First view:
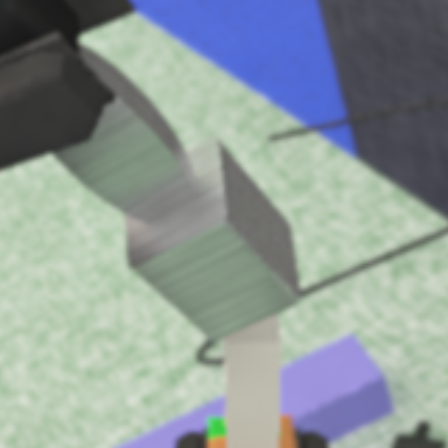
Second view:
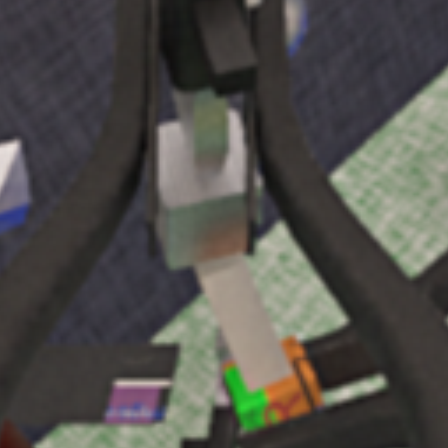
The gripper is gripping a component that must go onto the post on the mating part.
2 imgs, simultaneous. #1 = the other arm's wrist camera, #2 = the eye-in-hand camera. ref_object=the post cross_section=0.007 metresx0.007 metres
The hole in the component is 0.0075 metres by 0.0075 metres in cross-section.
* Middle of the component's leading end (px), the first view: (251, 282)
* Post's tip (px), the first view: (251, 324)
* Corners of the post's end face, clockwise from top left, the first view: (222, 308), (277, 306), (281, 342), (224, 344)
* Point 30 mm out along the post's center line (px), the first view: (250, 95)
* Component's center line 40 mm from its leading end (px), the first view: (22, 46)
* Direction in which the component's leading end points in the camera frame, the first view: [0.51, 0.39, 0.77]
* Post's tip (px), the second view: (218, 258)
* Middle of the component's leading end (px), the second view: (202, 222)
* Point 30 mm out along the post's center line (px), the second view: (140, 78)
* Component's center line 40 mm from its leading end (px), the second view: (200, 45)
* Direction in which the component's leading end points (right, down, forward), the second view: [-0.01, 0.60, 0.80]
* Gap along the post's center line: 6.3 mm
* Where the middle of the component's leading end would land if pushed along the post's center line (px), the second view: (217, 258)
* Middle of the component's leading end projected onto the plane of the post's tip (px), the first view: (251, 324)

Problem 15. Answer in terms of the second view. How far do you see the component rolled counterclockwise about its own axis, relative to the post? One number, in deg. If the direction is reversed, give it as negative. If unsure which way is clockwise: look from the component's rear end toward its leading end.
-1

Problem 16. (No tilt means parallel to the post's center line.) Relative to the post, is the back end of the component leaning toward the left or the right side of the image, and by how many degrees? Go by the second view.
Toward the right side, 11 degrees

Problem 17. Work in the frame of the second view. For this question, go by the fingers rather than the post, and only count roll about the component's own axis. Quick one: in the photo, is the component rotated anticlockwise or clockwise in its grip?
It's rotated anticlockwise in its grip.

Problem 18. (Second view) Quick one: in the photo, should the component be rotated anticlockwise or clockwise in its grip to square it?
It should be rotated clockwise in its grip.

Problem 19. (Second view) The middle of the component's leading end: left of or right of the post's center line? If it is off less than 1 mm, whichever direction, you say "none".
none

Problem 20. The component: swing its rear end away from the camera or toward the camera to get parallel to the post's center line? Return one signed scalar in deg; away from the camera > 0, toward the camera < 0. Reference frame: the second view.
32

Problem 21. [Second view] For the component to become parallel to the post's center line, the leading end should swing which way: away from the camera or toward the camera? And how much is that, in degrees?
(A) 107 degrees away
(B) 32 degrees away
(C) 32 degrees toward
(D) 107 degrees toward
C

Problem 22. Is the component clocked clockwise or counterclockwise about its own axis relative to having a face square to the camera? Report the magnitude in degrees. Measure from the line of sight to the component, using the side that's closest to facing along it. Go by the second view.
Counterclockwise, 15 degrees
